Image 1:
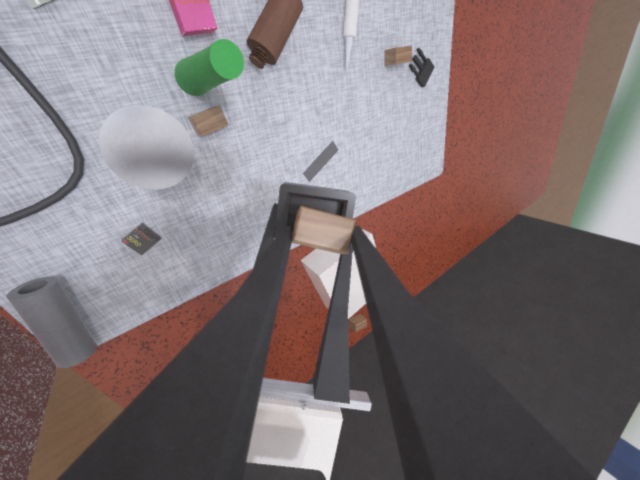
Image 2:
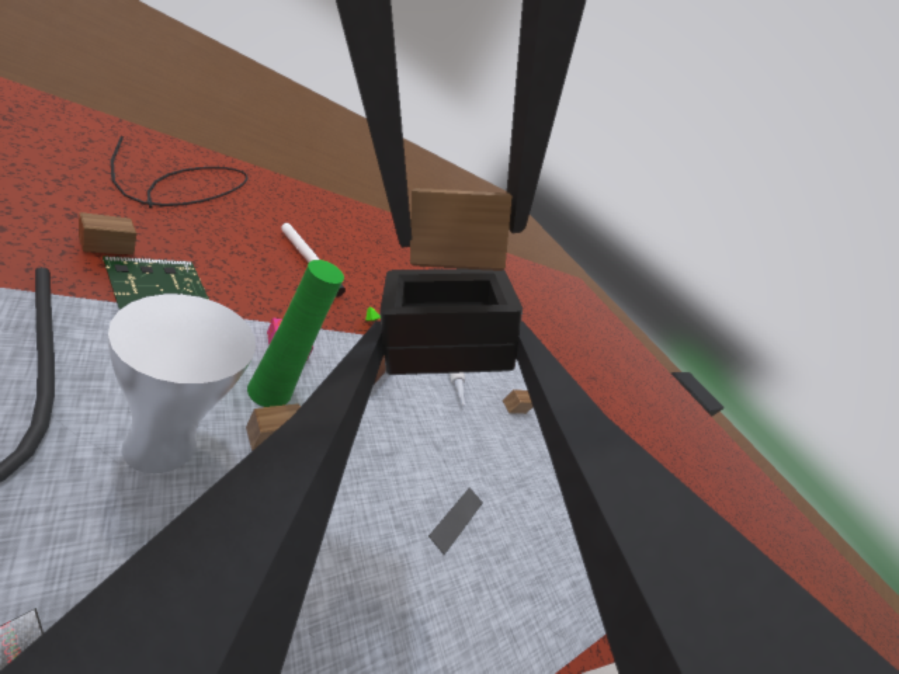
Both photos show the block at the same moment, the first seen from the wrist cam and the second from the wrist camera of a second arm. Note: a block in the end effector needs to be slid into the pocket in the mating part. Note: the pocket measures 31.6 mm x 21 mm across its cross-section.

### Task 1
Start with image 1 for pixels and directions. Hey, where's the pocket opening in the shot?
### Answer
(315,217)

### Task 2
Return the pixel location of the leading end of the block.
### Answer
(318,233)

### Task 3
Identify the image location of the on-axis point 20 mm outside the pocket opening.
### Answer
(316,224)

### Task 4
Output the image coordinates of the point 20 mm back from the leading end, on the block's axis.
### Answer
(324,230)

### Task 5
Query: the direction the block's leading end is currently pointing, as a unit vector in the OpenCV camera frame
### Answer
[-0.16, 0.04, 0.99]

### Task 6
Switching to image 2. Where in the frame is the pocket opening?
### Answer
(449,288)

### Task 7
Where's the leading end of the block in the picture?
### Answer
(457,266)

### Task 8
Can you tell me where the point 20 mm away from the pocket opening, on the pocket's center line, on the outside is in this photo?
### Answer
(449,230)

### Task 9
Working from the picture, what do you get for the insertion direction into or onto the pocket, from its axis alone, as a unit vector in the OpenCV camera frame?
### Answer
[-0.01, 0.84, 0.54]

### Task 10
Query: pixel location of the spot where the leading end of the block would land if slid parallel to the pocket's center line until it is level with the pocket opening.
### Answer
(457,297)

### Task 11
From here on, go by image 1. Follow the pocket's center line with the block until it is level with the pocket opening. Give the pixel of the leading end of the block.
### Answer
(317,229)

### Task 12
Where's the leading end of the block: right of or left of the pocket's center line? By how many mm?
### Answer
Right, 1.2 mm

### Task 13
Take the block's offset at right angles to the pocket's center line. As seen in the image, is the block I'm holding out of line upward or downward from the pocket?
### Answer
downward

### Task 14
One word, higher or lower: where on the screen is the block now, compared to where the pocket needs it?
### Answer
lower

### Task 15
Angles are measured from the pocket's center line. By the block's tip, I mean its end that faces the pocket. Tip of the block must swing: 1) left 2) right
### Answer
2

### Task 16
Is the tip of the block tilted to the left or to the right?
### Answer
The tip is tilted to the left.

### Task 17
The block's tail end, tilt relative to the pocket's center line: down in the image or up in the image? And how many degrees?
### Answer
Up, 17 degrees

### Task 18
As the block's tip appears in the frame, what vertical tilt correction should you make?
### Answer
Tip tilted up

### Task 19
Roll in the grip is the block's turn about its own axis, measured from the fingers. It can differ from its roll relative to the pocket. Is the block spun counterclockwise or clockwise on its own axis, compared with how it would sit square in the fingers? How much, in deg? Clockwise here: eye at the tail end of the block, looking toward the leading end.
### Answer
Clockwise, 13 degrees

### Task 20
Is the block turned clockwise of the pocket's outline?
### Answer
Yes.

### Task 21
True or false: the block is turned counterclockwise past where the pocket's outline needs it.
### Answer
False
